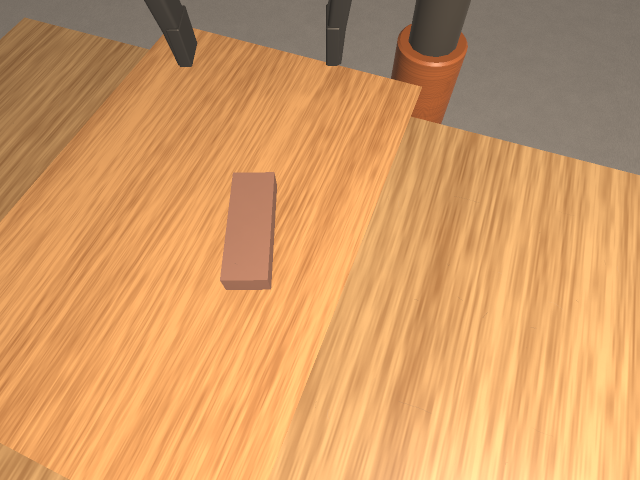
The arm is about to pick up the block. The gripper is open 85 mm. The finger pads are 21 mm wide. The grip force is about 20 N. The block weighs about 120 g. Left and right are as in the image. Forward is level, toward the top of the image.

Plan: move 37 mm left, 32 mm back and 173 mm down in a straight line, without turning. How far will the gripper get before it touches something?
All the way
